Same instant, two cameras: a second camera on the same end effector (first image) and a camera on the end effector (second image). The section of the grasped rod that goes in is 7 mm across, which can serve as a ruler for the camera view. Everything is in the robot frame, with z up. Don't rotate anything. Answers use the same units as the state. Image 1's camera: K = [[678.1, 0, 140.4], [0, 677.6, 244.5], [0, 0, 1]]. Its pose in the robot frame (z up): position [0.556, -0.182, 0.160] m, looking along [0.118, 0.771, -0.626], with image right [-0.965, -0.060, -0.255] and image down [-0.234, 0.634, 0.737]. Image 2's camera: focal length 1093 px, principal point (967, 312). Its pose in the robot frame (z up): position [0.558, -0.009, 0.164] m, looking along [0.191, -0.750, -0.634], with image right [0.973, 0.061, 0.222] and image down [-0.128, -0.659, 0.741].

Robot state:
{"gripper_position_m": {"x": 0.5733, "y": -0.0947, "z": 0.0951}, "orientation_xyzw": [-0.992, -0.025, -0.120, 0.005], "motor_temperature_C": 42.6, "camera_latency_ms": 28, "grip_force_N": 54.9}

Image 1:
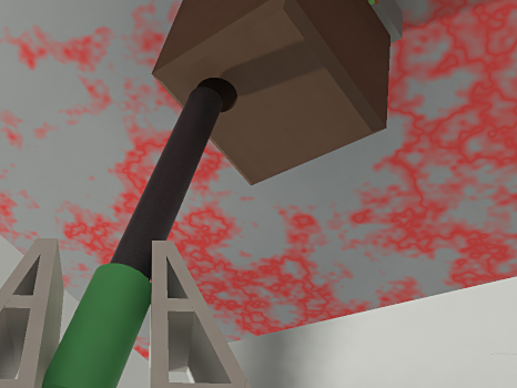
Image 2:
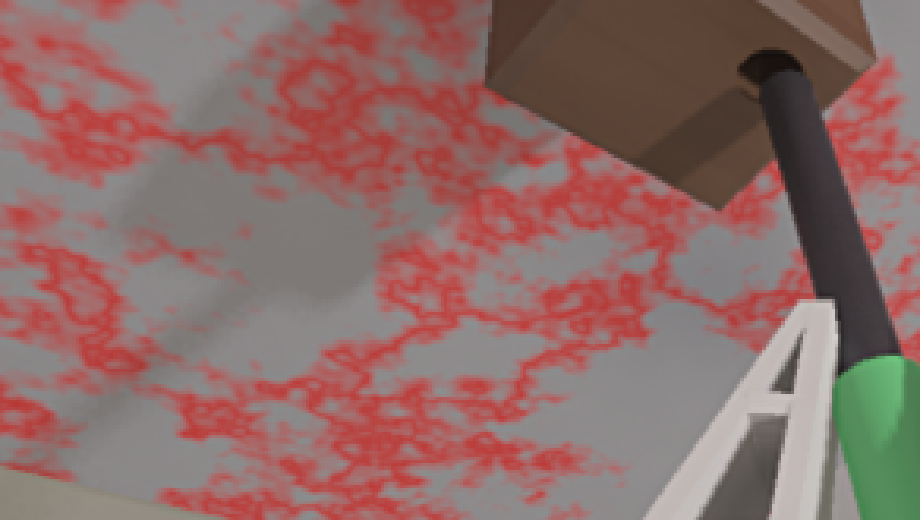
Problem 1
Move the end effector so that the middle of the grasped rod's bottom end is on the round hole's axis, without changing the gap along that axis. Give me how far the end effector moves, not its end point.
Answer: {"x": -0.0016, "y": 0.0004, "z": 0.0000}
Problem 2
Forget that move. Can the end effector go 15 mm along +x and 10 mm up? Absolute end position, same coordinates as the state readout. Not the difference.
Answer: {"x": 0.5883, "y": -0.0947, "z": 0.1051}
